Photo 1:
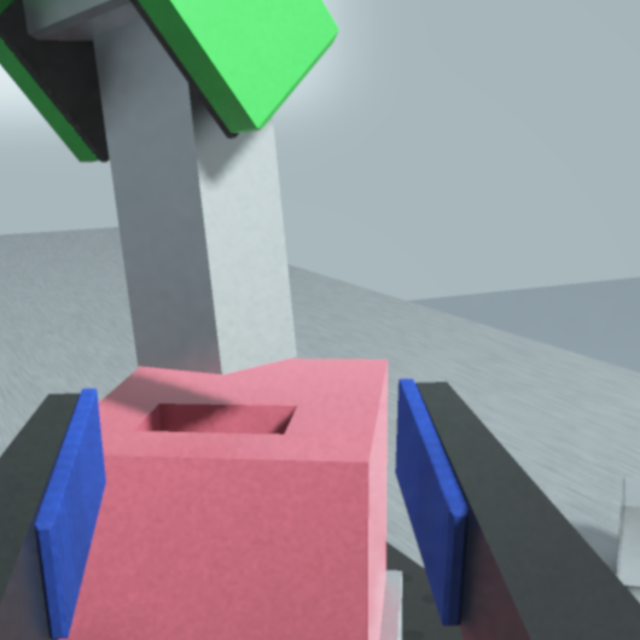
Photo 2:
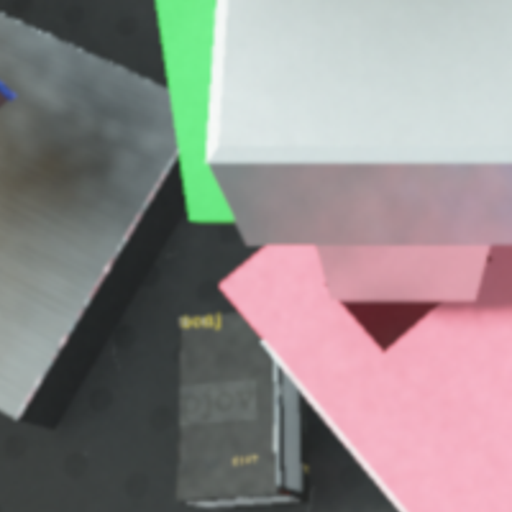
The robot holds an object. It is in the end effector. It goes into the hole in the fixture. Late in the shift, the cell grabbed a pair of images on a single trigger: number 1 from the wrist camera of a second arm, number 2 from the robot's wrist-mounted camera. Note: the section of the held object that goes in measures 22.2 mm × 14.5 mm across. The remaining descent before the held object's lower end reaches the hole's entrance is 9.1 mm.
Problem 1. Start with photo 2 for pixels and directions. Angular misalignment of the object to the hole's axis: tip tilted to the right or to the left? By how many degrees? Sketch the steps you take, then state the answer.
Tip at (402, 255)
50 mm back along its center line: (402, 109)
If it were straight, that would be at (350, 116)
The difference has a component of 50.6 px to the right
At about 9.45 px/mm, that's 50.6 / 9.45 = 5.4 mm
Its top leans asin(5.4 / 50) = 6° that way, so its tip points to the left
So: Left, 6°

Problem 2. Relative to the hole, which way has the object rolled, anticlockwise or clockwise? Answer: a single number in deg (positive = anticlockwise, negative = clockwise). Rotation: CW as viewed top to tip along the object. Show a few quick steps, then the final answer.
Across its tip, its midline runs from (331, 255) to (474, 255)
Matched to the hole, that would run from (347, 300) to (456, 212)
So it's rolled about 40° clockwise
So: -40
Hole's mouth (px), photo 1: (218, 418)
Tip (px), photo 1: (215, 361)
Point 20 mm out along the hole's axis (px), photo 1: (212, 292)
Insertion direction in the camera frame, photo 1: [0.03, 0.96, 0.29]
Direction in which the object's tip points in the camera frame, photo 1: [0.11, 0.97, 0.22]
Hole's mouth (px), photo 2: (407, 271)
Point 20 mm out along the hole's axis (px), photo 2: (392, 232)
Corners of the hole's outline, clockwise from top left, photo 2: (322, 283), (429, 193), (492, 259), (383, 353)
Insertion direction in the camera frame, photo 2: [0.10, 0.30, 0.95]
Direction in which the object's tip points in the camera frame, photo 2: [-0.01, 0.31, 0.95]
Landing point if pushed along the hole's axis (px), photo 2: (408, 272)
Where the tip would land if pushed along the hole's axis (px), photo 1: (217, 417)
